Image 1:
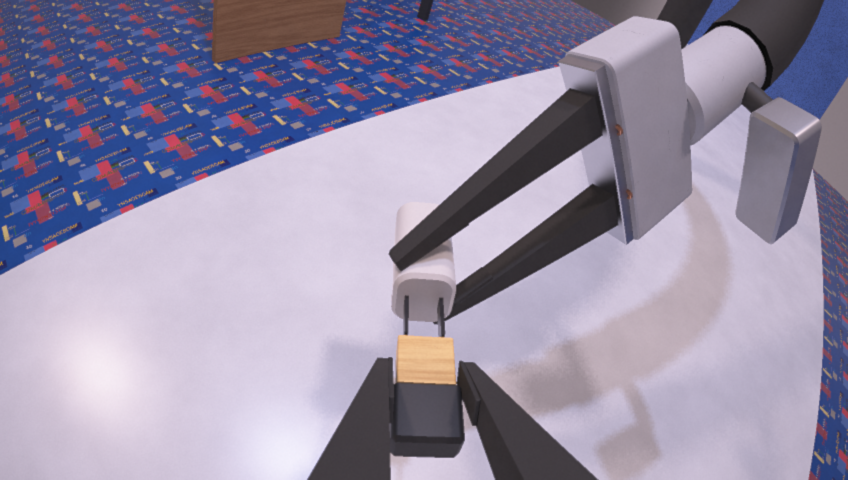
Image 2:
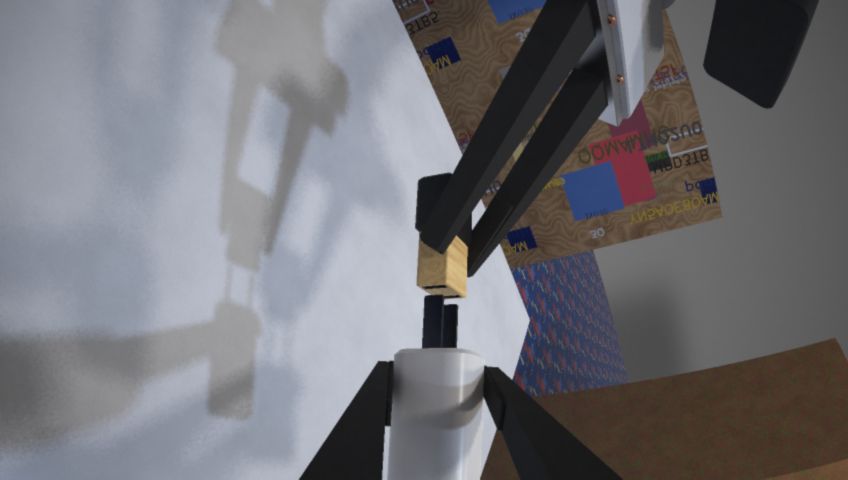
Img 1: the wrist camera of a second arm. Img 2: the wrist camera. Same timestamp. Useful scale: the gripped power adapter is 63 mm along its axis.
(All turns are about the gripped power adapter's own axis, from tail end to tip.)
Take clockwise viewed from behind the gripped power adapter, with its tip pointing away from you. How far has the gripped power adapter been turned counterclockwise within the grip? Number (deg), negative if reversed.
29

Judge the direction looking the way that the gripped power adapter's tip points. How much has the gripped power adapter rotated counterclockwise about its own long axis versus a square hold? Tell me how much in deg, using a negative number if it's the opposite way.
29
